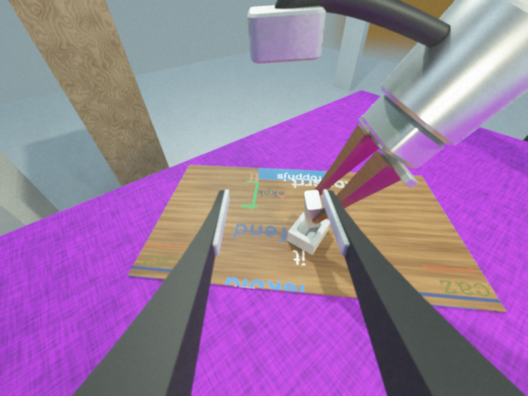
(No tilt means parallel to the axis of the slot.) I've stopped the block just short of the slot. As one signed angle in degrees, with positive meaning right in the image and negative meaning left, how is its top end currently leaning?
-4°
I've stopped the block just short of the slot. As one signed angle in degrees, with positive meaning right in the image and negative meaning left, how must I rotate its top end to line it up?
4°
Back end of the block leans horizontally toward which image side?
Left
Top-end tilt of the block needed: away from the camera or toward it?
The top end needs tilting 11° away from the camera.
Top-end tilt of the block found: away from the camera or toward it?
The top end is tilted 11° toward the camera.
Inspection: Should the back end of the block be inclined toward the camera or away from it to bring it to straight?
The back end should be inclined 11° away from the camera.
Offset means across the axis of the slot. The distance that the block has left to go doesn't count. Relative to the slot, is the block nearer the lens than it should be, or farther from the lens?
Nearer
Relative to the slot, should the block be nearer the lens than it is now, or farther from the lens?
Farther
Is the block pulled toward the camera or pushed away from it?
pulled
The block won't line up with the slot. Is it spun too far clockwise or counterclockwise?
It's spun 38° too far counterclockwise.
